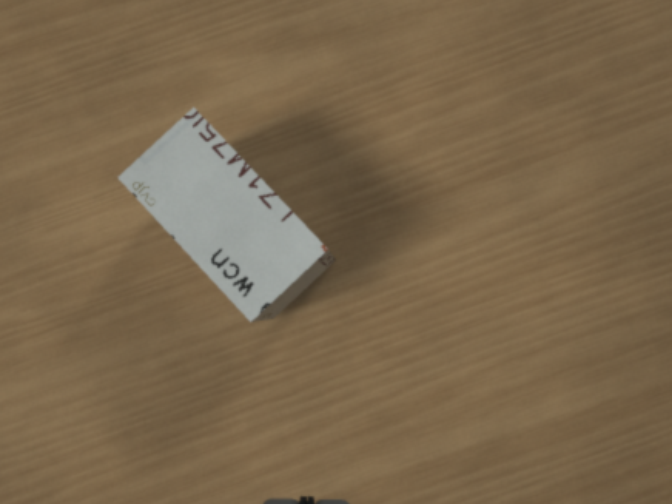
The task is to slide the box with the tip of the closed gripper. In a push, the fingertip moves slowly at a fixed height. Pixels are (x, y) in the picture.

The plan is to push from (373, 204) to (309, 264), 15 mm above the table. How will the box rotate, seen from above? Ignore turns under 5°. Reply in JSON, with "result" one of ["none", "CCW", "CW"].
{"result": "CW"}
